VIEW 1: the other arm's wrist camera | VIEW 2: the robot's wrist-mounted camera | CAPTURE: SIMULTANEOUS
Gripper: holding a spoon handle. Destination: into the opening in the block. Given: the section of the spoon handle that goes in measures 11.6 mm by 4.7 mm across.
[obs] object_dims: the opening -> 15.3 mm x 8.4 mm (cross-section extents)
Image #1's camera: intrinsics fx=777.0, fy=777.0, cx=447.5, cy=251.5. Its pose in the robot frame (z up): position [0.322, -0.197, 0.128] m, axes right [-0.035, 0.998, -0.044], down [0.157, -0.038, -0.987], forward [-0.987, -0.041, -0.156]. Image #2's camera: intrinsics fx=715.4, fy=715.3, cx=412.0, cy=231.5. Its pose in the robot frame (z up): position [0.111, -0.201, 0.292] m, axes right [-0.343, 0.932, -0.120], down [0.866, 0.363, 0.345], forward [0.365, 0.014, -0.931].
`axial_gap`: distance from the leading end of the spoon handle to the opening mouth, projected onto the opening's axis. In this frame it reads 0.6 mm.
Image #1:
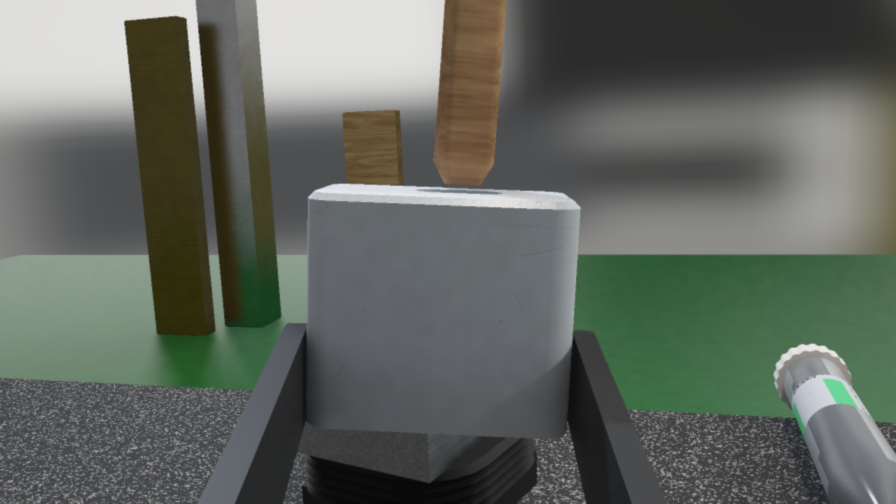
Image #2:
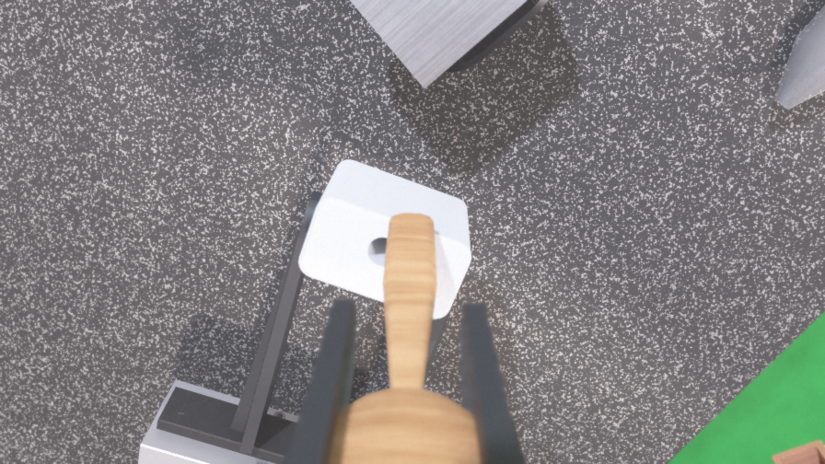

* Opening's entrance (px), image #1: [458, 191]
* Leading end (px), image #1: [462, 184]
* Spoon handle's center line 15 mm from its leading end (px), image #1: [468, 103]
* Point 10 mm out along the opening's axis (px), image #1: [460, 133]
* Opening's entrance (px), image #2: [394, 256]
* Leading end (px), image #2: [411, 217]
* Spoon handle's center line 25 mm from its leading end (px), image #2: [410, 256]
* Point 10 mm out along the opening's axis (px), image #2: [392, 271]
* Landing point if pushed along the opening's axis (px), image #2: [411, 217]
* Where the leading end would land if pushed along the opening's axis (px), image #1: [462, 187]
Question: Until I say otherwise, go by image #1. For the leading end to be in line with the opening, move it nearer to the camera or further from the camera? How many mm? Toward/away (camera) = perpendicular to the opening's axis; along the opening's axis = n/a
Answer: Nearer, 12.0 mm
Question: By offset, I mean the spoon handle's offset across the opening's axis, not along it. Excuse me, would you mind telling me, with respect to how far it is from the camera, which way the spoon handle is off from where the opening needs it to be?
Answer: Too far from the camera
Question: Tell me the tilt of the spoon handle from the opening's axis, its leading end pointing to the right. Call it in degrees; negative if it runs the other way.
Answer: -2
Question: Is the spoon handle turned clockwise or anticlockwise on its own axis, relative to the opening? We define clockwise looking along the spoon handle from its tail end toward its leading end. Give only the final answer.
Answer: Anticlockwise
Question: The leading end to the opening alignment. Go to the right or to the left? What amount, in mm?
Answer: Left, 0.6 mm
